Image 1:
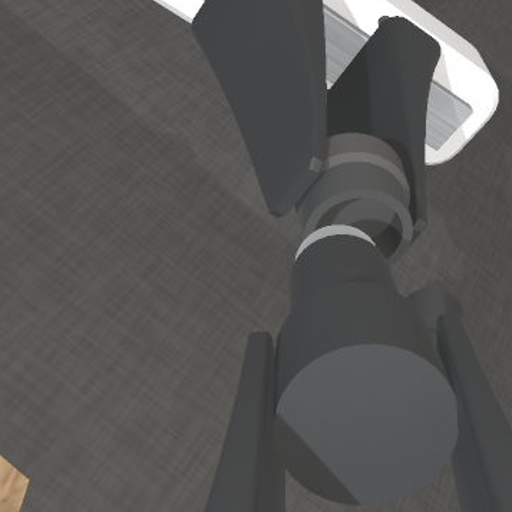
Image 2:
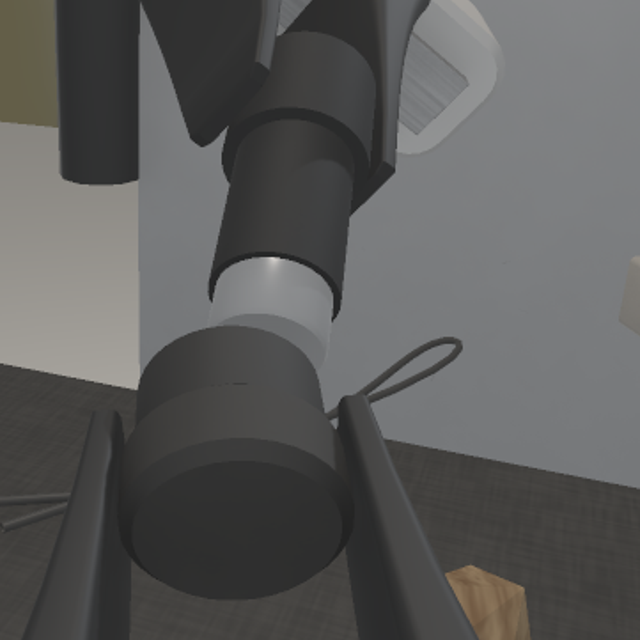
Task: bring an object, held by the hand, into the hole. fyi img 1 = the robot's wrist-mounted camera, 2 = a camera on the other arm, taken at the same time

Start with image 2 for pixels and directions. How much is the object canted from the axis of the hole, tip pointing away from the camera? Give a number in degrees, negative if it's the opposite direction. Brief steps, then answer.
Tip at (265, 350)
50 mm back along its center line: (299, 132)
If it were straight, that would be at (246, 186)
The difference has a component of 54.4 px nearer to the camera
At about 4.75 px/mm, that's 54.4 / 4.75 = 11.5 mm
Its back end leans asin(11.5 / 50) = 13° that way, so its tip points further from the camera
Answer: 13
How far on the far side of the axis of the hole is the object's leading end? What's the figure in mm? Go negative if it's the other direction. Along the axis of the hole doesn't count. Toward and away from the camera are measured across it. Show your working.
Image 2: tip at (265, 350), hole at (228, 398)
Image 1: tip at (337, 264), hole at (358, 234)
Let g be the gap along the axis, d the offset away from image 2's camera, and s the offset to the right in image 2
s ≈ 5.9 mm
In image 2 it looks 6.7 mm out along the axis: 0.67 g - 0.74 d + 0.02 s = 6.7
In image 1 it looks 5.4 mm out along the axis: 0.61 g + 0.53 d - 0.59 s = 5.4
Solving: g = 12.5 mm, d = 2.4 mm
Answer: 2.4
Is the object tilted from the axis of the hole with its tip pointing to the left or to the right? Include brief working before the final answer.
Tip at (265, 350)
50 mm back along its center line: (299, 132)
If it were straight, that would be at (246, 186)
The difference has a component of 55.4 px to the right
At about 5.34 px/mm, that's 55.4 / 5.34 = 10.4 mm
Its back end leans asin(10.4 / 50) = 12° that way, so its tip points to the left
Answer: Left
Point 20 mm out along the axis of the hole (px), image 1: (369, 292)
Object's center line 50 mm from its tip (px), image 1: (358, 382)
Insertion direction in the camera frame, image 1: [-0.07, -0.60, 0.80]
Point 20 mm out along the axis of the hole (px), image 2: (223, 311)
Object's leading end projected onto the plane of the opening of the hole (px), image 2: (271, 407)
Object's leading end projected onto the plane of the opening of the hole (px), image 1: (332, 229)
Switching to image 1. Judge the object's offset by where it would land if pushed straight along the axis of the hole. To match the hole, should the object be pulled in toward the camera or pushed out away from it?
Pushed out
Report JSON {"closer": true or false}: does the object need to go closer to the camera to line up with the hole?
{"closer": false}
